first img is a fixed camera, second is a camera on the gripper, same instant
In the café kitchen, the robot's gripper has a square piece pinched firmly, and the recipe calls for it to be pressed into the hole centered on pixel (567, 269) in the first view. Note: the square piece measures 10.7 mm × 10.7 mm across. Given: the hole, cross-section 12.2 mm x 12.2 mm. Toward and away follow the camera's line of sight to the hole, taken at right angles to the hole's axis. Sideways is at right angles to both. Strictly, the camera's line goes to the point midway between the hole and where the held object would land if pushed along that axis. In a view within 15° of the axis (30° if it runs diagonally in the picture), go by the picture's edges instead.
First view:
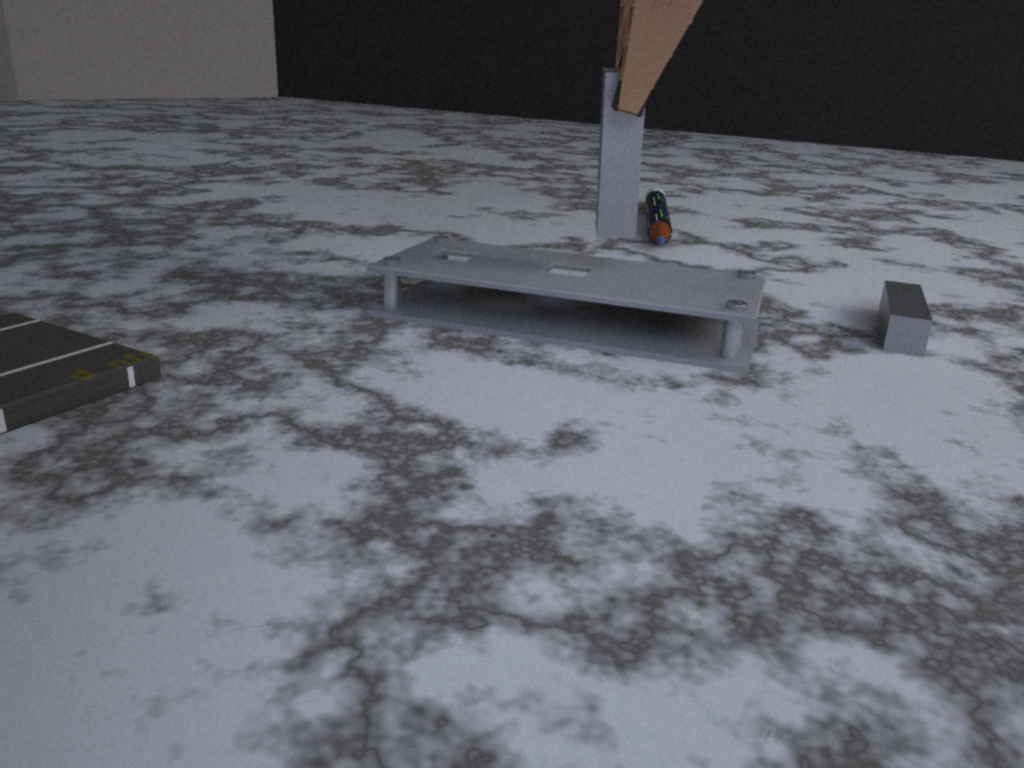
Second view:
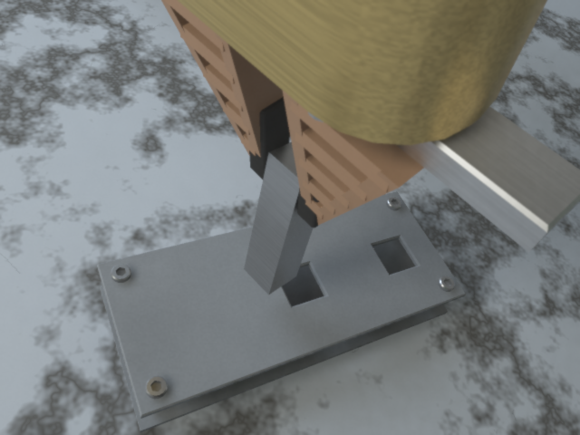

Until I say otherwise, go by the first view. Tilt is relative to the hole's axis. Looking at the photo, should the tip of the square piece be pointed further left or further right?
It should be pointed further left.
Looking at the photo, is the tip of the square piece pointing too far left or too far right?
It's pointing too far right.
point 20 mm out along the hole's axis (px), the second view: (318, 249)
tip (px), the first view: (615, 232)
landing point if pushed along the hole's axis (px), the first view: (611, 275)
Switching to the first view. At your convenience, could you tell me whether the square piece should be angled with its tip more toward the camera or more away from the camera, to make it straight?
Toward
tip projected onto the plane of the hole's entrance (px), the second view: (261, 293)
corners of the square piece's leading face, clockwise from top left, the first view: (595, 226), (632, 227), (635, 238), (597, 237)
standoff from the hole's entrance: 0.0126 m
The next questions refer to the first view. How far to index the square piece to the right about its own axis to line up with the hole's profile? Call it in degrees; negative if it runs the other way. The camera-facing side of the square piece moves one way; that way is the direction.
-17
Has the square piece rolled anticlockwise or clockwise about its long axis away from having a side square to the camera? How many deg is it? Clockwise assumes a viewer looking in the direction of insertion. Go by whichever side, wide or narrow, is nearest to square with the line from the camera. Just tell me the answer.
anticlockwise, 5 deg
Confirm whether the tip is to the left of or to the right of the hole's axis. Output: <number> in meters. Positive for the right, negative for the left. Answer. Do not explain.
0.0129
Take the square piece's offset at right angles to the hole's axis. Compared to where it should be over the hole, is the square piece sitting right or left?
right
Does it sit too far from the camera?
No.
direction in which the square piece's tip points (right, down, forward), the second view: [-0.19, 0.66, 0.72]
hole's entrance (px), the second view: (301, 283)
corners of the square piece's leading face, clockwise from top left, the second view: (243, 269), (271, 252), (296, 276), (268, 295)
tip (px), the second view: (270, 272)
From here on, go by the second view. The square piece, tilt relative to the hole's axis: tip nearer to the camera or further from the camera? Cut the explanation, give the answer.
nearer
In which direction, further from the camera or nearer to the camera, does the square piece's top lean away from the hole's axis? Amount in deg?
further, 4 deg
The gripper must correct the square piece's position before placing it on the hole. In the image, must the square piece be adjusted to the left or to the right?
To the right
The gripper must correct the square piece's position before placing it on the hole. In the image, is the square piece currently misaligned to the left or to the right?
To the left
